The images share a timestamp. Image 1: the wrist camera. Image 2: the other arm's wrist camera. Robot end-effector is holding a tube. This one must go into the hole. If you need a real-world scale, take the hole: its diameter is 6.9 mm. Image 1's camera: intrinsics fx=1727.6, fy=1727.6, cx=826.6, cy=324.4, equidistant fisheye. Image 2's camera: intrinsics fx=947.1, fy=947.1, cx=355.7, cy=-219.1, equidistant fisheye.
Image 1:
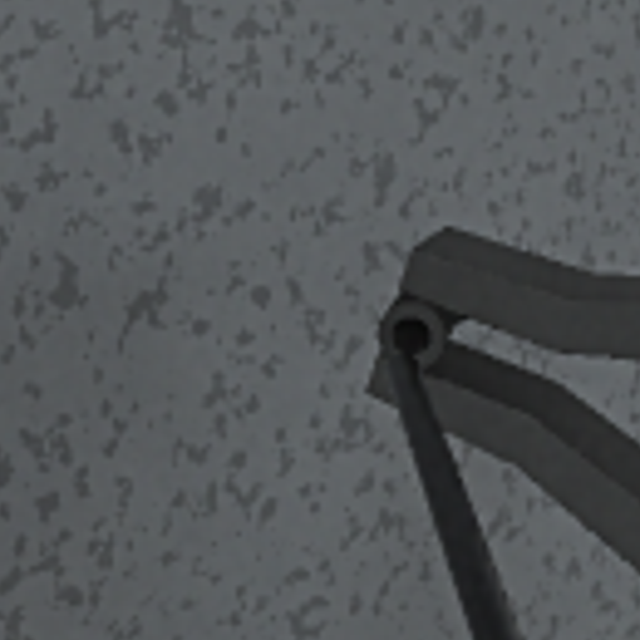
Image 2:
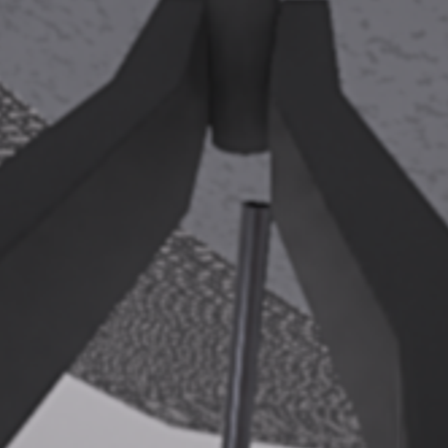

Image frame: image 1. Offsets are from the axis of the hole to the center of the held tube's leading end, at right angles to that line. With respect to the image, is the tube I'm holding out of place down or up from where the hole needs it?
down
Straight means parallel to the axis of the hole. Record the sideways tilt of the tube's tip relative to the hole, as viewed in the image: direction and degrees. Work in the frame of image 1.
Left, 17°
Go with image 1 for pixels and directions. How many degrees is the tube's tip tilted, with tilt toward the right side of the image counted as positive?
-17°
